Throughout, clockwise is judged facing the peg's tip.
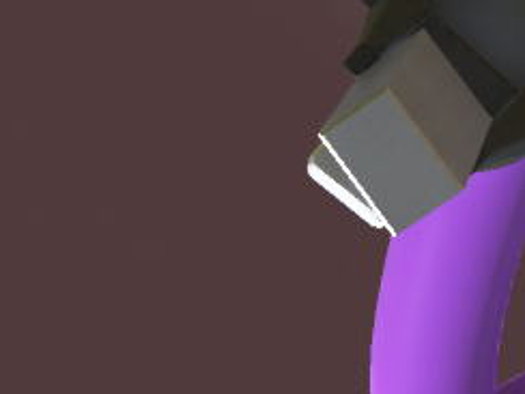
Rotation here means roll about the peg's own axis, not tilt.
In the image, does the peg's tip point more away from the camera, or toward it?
Toward

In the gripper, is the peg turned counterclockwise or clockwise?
Clockwise
